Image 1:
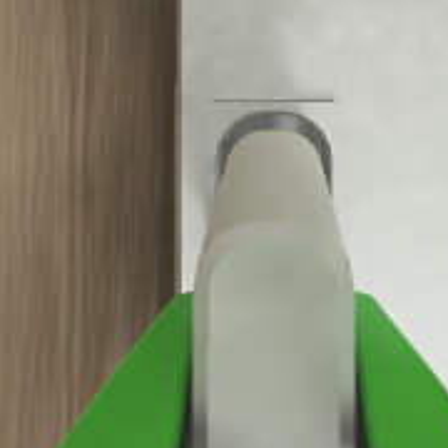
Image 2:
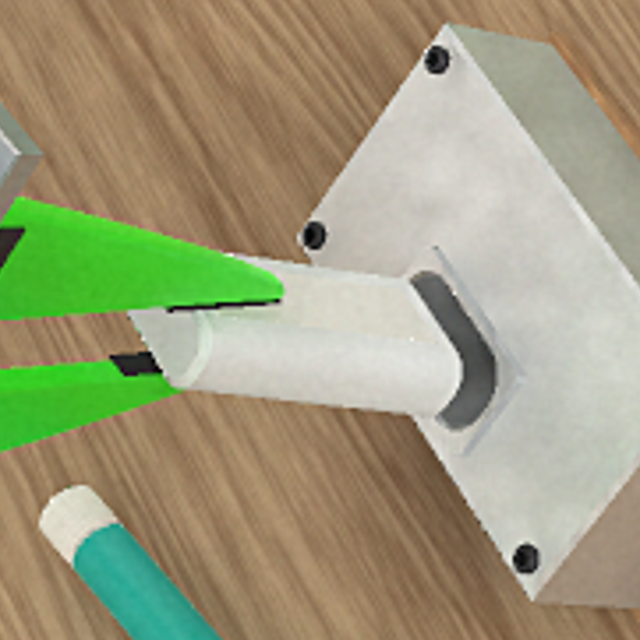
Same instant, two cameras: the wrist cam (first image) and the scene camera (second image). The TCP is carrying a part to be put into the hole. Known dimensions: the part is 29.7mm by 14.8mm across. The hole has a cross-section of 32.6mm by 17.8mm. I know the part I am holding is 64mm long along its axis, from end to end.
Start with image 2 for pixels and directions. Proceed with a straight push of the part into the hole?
Yes. It's lined up and straight, so slide it straight in.
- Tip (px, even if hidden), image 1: (273, 223)
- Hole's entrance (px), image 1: (273, 215)
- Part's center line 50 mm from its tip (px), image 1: (273, 335)
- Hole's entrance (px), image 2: (440, 350)
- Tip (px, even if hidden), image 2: (419, 347)
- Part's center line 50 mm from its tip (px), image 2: (218, 321)
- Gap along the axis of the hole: 5.6 mm
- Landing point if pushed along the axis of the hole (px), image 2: (440, 350)
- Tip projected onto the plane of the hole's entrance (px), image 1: (273, 215)
